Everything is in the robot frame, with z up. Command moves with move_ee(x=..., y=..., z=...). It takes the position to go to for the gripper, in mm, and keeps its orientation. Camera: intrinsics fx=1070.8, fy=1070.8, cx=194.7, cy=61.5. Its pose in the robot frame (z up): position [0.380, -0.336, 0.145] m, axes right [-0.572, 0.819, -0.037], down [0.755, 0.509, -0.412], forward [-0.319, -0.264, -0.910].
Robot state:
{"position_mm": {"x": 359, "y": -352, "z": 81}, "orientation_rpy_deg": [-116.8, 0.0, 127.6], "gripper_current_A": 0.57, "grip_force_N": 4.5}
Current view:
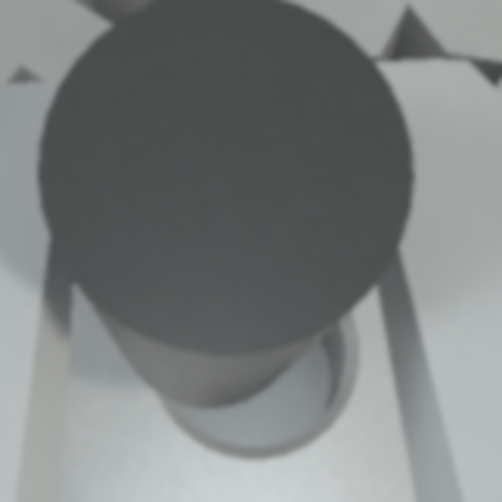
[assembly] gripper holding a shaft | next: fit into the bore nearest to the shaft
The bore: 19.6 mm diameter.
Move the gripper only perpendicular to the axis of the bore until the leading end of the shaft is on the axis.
move_ee(x=358, y=-348, z=81)
